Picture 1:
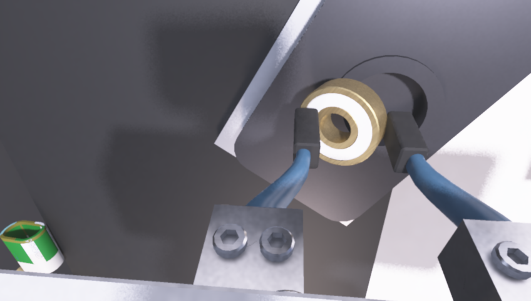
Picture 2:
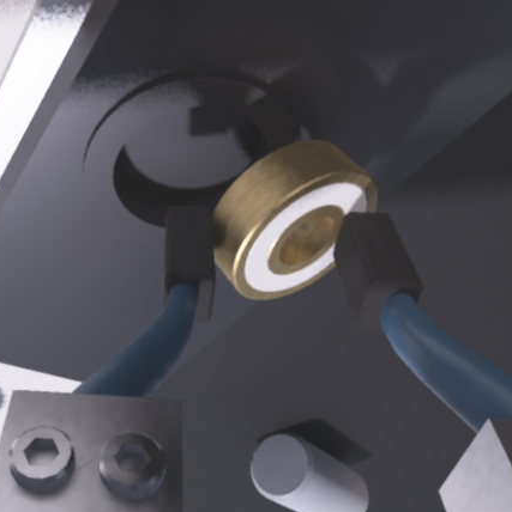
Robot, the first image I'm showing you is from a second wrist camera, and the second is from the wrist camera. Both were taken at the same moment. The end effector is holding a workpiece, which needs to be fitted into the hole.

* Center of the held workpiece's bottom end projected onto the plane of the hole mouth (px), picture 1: [344, 106]
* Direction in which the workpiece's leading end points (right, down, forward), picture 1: [0.55, -0.46, 0.70]
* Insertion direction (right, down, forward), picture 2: [-0.04, -0.78, 0.63]

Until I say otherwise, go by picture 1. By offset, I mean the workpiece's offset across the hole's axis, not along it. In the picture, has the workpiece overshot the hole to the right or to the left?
It has overshot to the left.
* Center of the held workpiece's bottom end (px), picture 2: [276, 209]
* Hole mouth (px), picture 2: [190, 174]
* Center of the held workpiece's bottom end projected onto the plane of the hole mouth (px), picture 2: [264, 173]
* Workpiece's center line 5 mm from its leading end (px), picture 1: [338, 124]
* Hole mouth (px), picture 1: [383, 111]
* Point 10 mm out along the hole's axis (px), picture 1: [387, 125]
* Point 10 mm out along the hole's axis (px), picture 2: [198, 216]

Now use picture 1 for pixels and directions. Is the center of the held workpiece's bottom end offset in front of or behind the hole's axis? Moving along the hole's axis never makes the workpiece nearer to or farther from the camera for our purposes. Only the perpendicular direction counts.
In front

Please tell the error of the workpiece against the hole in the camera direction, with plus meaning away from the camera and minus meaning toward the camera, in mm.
-4.1 mm

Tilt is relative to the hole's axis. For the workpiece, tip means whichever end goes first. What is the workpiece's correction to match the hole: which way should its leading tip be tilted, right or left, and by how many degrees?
Left, 21 degrees

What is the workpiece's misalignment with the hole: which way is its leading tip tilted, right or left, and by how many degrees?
Right, 21 degrees
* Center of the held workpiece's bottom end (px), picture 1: [345, 118]

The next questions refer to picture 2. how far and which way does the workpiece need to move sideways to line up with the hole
11.6 mm left

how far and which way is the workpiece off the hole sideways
11.6 mm right
